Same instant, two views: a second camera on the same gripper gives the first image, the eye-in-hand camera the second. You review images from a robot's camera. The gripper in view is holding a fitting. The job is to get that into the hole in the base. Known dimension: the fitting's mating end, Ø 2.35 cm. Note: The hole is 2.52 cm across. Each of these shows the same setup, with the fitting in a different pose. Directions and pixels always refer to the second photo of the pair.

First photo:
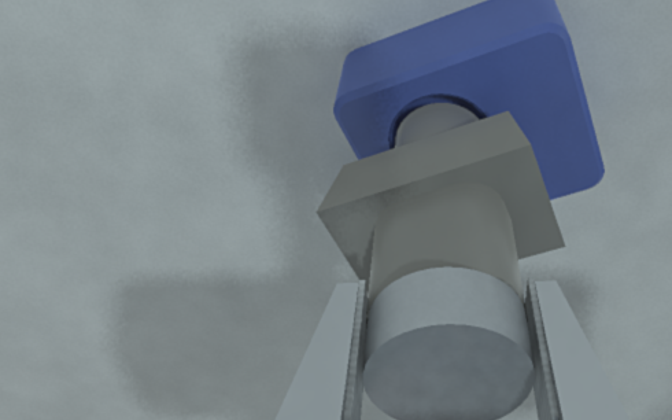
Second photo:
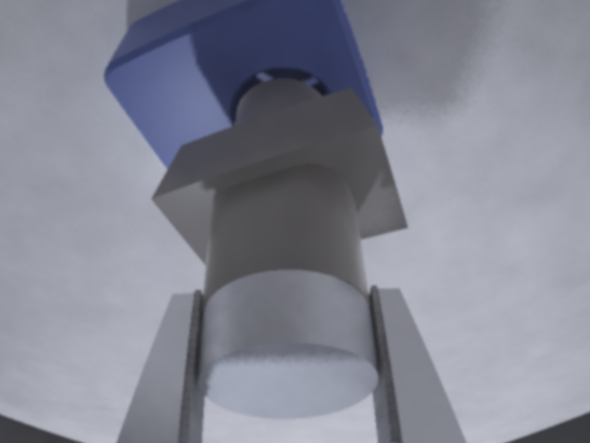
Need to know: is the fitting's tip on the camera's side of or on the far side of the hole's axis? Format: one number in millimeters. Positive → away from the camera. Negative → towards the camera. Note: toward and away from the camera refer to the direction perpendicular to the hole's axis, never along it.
0.3

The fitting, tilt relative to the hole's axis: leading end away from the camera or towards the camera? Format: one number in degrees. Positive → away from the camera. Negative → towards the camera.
0

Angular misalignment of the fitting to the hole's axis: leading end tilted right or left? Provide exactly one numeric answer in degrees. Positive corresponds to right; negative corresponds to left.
0
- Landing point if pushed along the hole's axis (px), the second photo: (282, 113)
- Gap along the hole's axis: 0.9 mm

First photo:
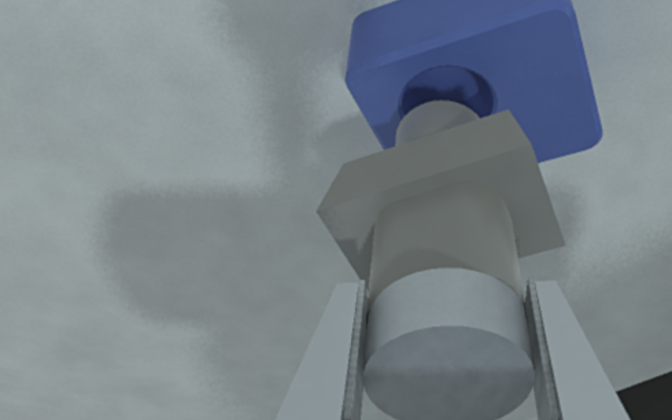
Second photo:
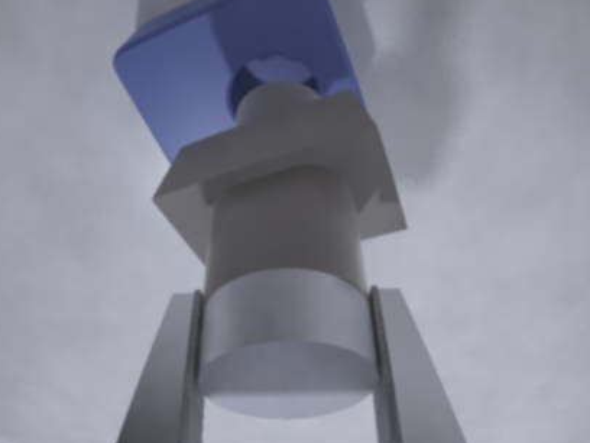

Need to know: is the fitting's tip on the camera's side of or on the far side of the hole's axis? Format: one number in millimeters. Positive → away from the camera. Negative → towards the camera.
0.1

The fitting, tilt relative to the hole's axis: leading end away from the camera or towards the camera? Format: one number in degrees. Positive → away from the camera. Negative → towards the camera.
-9

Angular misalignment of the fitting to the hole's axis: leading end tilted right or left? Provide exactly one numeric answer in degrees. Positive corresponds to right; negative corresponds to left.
-1
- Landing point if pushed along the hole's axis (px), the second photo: (282, 98)
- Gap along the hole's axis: 12.9 mm
